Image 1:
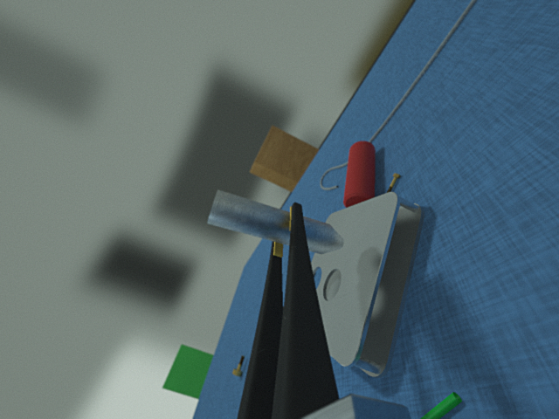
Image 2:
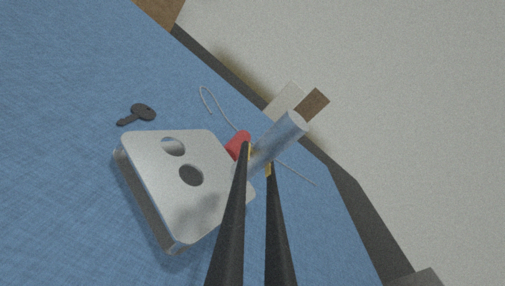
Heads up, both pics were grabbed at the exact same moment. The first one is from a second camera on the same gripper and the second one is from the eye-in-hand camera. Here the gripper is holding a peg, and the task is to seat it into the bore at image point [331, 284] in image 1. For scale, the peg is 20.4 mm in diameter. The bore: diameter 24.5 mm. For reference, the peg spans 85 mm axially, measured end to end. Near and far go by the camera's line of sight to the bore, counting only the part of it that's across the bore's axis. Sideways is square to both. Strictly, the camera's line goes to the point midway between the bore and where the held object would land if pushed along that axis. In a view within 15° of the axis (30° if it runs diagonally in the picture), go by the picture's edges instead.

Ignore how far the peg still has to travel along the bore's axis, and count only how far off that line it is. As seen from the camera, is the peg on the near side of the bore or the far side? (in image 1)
near

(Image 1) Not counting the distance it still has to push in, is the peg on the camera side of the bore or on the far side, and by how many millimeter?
On the camera side, 20 mm.

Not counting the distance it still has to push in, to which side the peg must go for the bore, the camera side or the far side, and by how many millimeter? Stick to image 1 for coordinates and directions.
To the far side, 20 mm.

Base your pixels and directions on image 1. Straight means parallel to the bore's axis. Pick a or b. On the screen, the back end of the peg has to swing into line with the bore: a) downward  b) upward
b

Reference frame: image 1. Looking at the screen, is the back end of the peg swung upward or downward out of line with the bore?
downward

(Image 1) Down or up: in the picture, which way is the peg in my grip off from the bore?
up

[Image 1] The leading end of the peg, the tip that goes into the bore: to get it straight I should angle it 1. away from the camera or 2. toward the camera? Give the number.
2

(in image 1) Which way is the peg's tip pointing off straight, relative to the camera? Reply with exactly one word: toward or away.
away

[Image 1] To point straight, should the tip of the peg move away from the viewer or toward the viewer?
toward
